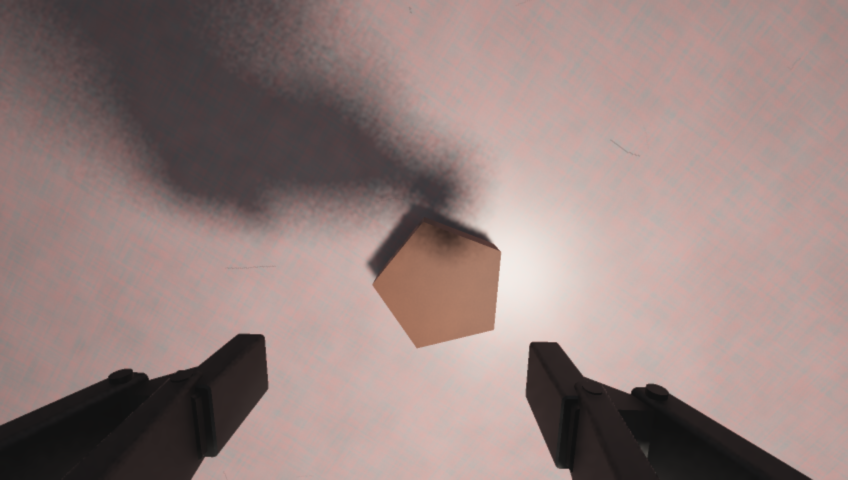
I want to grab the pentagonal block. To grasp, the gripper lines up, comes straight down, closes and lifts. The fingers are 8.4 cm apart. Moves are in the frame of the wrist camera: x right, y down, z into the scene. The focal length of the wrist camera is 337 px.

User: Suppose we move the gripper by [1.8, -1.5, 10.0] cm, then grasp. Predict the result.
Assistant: It's held firmly, and lifts cleanly.

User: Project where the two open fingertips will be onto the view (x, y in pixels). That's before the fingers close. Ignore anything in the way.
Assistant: [371, 280] and [506, 283]

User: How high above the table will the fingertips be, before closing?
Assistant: 1.2 cm

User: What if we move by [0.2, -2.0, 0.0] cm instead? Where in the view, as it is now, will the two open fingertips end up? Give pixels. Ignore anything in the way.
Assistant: [274, 301] and [533, 307]

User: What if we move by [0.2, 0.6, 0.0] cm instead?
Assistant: [275, 380] and [534, 388]
